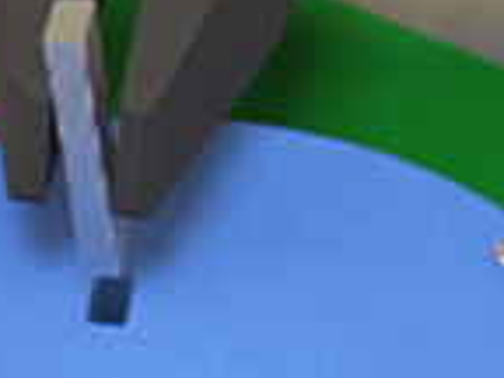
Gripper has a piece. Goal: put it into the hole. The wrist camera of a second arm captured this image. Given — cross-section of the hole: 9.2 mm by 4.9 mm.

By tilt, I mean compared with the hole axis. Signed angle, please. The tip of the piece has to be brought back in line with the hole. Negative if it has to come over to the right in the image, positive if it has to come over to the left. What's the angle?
9°
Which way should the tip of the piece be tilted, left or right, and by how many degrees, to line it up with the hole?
Left, 9 degrees
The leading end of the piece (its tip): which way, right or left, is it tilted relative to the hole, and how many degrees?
Right, 9°
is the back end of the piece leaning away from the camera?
yes
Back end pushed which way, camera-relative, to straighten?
Toward the camera.
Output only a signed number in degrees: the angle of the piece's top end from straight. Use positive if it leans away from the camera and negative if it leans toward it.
2
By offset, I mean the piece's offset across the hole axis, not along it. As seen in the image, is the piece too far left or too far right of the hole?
Too far left
